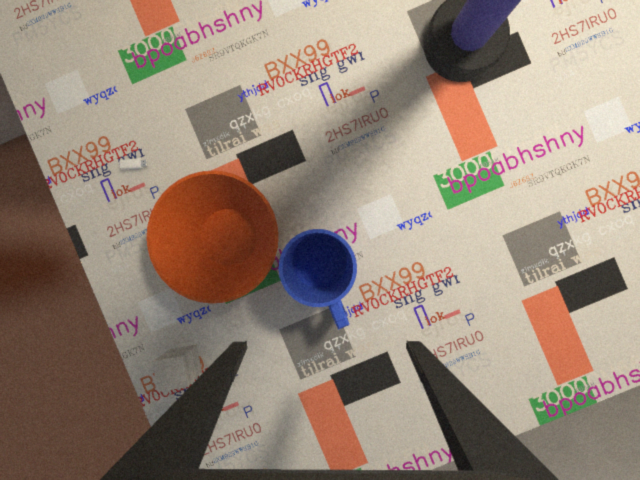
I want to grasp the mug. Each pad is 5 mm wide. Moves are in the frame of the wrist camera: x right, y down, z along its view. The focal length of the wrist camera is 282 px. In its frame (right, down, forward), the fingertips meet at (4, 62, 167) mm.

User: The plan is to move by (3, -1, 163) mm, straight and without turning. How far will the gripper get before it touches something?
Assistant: All the way

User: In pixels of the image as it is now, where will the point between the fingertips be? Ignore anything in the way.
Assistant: (325, 291)

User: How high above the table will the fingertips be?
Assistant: 6 mm
